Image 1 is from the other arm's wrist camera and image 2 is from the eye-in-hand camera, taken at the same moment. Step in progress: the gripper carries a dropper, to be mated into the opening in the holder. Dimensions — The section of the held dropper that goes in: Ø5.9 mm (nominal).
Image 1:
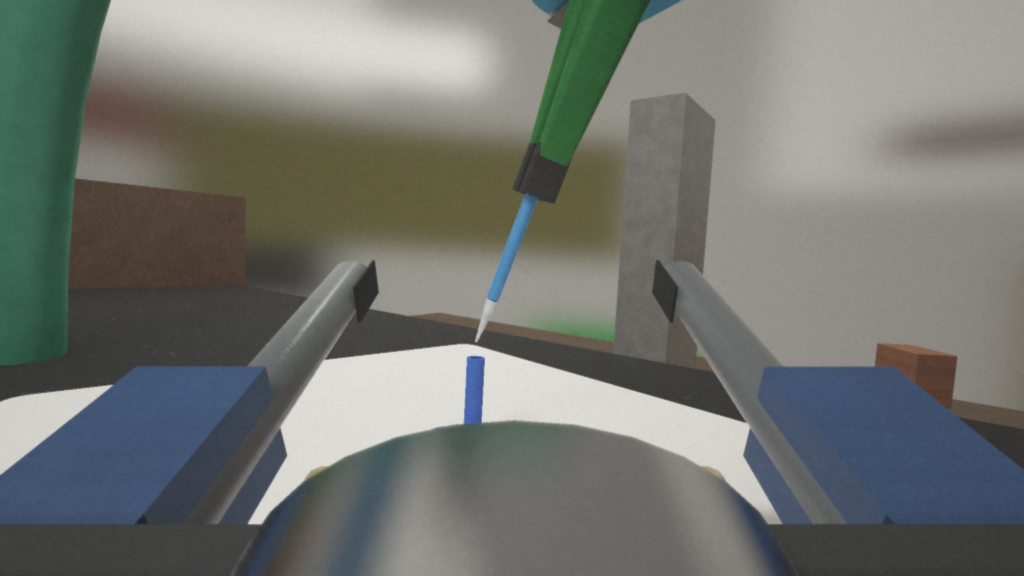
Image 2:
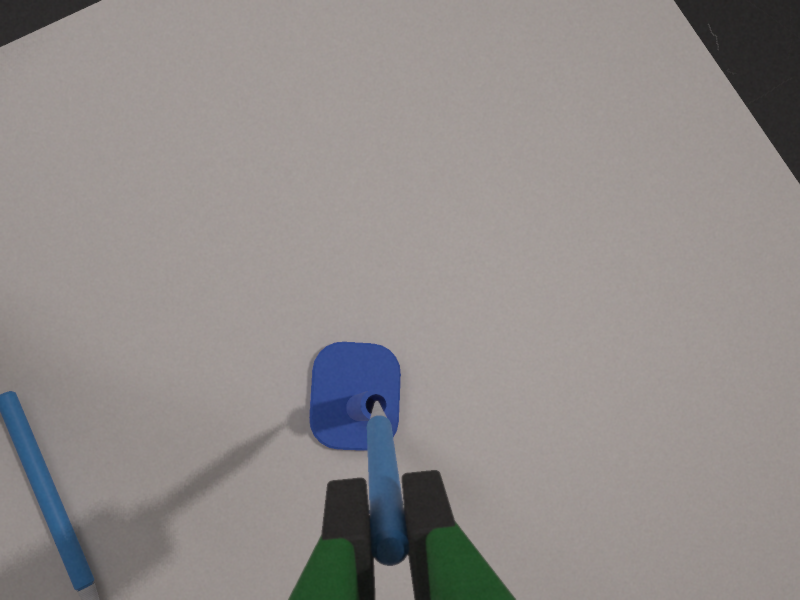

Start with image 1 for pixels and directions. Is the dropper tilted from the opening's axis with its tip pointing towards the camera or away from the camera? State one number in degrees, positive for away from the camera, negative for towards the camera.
5
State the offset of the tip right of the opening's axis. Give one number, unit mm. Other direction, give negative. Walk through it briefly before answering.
Tip at (476,341), opening at (475,357)
Gap along the axis ≈ 8.8 mm
Pushed straight in, it lands at (475,358)
Its miss has a component of 0.5 px left
Scale that way ≈ 1.88 px/mm
Offset = 0.5 / 1.88 = 0.3 mm
=> -0.3
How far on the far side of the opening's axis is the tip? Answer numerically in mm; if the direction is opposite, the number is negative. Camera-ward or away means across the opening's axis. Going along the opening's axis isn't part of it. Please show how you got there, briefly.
Tip at (476,341), opening at (475,357)
Gap along the axis ≈ 8.8 mm
Pushed straight in, it lands at (475,358)
Its miss has a component of 0.4 px towards the camera
Scale that way ≈ 0.42 px/mm
Offset = 0.4 / 0.42 = 1.0 mm
=> -1.0
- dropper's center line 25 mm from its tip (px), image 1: (492,298)
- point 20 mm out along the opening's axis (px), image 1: (477,320)
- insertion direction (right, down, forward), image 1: [-0.05, 1.00, 0.07]
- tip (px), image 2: (376,402)
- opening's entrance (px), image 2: (376,404)
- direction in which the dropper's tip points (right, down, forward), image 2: [-0.05, -0.13, 0.99]
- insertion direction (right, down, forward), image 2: [-0.17, 0.17, 0.97]
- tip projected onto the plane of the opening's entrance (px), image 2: (372,403)
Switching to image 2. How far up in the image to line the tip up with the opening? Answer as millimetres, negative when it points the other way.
-0.4
